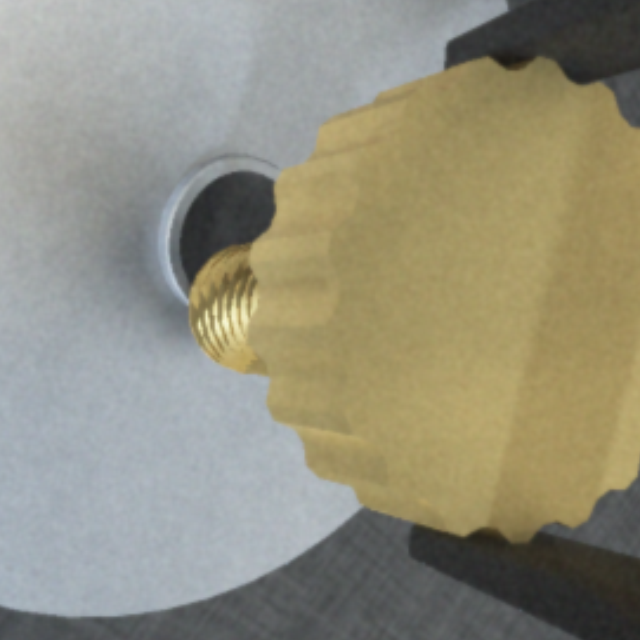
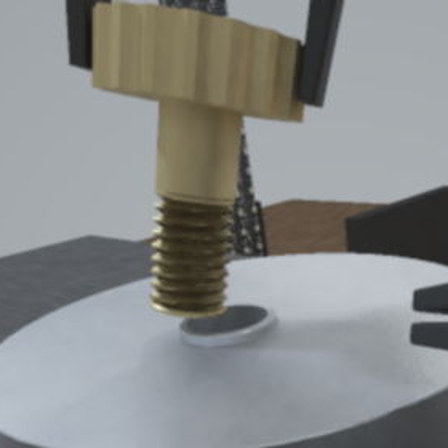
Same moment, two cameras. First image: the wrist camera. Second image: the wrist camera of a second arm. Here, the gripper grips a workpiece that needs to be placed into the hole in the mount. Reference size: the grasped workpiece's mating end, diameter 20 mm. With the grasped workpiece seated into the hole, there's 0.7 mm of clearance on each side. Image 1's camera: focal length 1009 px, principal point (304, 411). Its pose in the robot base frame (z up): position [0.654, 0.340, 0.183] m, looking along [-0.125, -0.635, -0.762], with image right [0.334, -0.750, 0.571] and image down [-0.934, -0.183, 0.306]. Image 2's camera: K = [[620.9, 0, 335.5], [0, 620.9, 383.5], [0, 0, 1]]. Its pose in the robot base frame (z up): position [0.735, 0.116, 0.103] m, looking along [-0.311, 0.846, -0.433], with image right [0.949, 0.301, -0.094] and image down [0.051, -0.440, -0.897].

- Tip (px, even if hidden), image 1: (244, 309)
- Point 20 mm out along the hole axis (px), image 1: (315, 266)
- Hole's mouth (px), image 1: (240, 240)
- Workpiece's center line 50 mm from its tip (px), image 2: (202, 102)
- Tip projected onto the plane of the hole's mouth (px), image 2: (190, 320)

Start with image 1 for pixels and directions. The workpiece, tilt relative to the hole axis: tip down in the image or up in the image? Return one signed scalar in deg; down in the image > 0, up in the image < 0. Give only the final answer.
11

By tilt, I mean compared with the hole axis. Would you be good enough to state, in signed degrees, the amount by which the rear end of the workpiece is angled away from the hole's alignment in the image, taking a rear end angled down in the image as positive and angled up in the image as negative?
-11°
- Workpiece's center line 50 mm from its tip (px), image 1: (442, 306)

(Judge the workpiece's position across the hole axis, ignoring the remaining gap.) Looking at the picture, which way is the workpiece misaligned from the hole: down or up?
Down

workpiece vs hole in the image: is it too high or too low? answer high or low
low
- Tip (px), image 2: (188, 309)

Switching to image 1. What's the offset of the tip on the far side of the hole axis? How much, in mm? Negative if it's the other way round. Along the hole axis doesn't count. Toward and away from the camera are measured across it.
3

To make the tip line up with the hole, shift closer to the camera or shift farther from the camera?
Closer
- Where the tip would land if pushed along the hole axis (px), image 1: (233, 304)
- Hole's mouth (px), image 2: (227, 318)
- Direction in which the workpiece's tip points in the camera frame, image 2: [-0.15, 0.93, 0.34]
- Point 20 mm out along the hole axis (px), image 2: (214, 242)

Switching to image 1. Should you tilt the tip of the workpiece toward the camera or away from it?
toward

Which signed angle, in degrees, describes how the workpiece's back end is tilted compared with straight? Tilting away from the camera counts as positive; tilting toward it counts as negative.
-10°
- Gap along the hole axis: 3 mm

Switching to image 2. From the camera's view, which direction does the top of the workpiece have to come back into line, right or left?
Left

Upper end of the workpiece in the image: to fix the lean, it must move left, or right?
left
